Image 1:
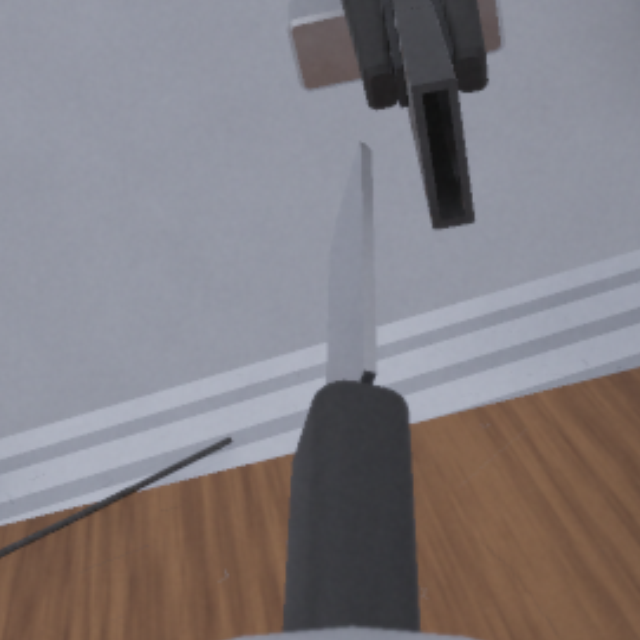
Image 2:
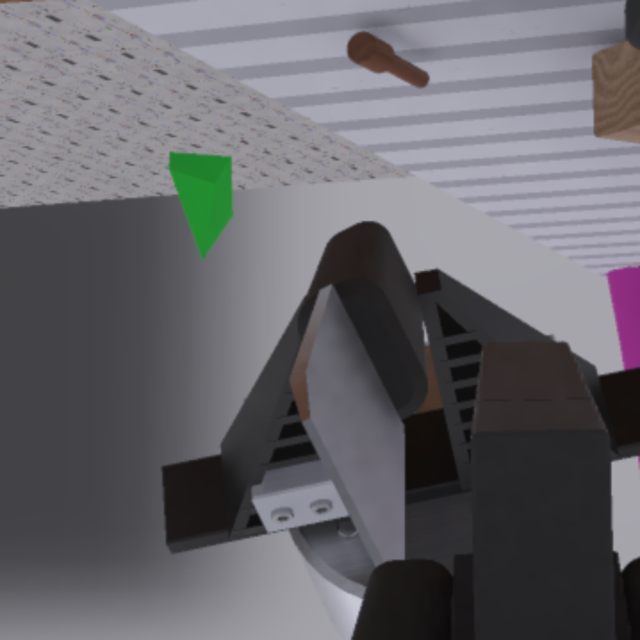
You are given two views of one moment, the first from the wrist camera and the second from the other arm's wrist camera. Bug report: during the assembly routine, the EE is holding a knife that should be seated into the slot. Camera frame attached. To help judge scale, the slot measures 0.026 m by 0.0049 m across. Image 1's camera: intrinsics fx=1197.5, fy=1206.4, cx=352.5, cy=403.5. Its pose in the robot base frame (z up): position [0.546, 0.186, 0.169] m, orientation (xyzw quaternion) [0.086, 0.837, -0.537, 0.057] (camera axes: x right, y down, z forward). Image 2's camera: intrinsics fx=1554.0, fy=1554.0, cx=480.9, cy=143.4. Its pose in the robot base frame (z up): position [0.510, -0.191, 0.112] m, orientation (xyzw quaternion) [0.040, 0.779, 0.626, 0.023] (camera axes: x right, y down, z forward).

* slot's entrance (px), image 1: (444, 157)
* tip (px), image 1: (350, 181)
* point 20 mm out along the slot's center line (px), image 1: (456, 204)
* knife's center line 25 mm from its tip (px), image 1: (349, 257)
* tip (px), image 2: (344, 495)
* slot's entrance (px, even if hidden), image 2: (529, 495)
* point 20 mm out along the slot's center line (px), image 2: (526, 460)
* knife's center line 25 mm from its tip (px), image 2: (352, 433)
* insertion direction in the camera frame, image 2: [-0.01, -0.03, -1.00]
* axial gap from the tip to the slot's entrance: 3 mm
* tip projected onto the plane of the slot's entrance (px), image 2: (340, 502)
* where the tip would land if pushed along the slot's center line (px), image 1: (349, 173)
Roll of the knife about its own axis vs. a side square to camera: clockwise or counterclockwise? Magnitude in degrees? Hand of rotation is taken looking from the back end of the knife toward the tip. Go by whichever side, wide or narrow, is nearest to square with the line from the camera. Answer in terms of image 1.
15° clockwise
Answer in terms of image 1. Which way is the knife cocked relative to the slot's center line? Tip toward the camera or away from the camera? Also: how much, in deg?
5° toward
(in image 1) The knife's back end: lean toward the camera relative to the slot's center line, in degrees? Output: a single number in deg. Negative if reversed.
-5
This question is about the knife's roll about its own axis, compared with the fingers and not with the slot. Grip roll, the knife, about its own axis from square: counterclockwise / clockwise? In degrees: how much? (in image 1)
15° clockwise
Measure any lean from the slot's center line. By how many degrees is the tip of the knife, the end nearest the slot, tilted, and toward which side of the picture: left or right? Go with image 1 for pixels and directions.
4° to the right
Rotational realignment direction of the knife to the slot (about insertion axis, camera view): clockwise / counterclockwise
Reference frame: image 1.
counterclockwise
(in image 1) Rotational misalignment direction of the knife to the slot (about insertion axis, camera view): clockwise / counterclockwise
clockwise
